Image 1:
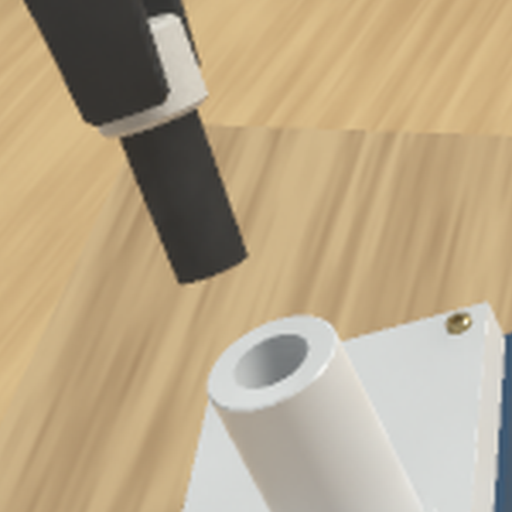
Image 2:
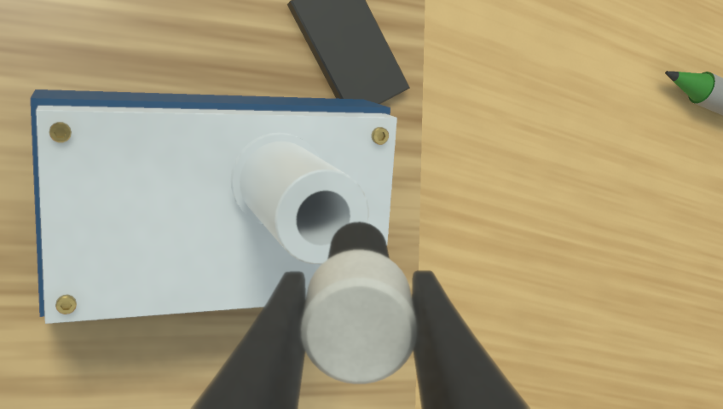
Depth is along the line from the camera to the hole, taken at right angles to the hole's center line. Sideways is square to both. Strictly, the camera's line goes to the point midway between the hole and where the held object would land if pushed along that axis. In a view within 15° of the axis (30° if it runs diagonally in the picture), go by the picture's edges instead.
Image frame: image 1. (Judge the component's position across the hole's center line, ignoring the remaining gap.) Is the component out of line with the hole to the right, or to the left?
left
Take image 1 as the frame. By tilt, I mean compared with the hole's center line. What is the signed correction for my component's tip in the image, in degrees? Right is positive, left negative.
6.2°
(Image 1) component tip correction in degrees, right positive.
6.2
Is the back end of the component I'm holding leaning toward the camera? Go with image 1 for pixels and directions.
No.
